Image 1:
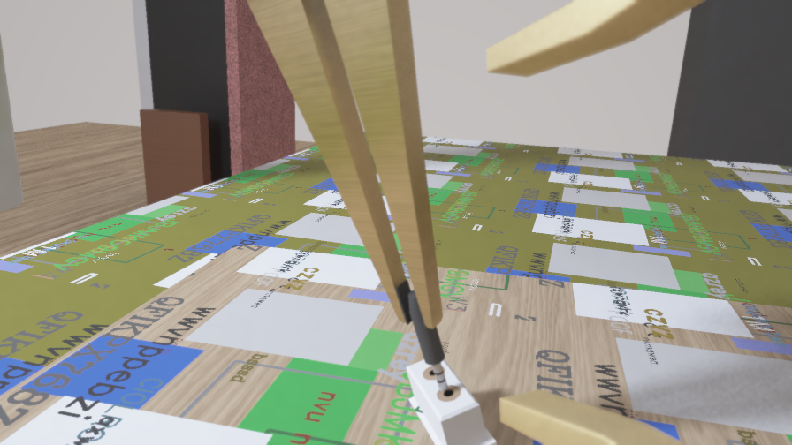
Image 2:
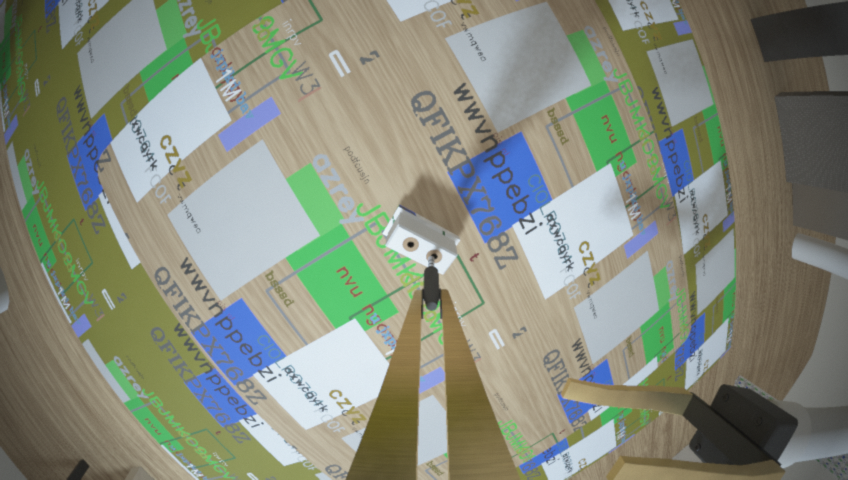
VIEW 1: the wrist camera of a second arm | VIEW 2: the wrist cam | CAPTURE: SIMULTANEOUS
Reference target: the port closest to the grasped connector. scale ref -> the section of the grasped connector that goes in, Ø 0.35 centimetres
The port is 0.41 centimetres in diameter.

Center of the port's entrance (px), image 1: (448, 393)
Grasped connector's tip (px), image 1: (443, 389)
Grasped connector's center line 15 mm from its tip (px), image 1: (434, 356)
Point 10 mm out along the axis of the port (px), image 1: (443, 371)
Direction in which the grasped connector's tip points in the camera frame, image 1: [0.27, 0.89, 0.36]
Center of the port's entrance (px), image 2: (434, 256)
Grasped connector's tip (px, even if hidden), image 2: (431, 258)
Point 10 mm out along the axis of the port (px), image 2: (434, 265)
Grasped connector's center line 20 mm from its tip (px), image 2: (431, 278)
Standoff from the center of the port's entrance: 1.5 mm
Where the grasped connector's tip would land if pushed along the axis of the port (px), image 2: (431, 256)
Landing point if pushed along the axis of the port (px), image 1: (444, 392)
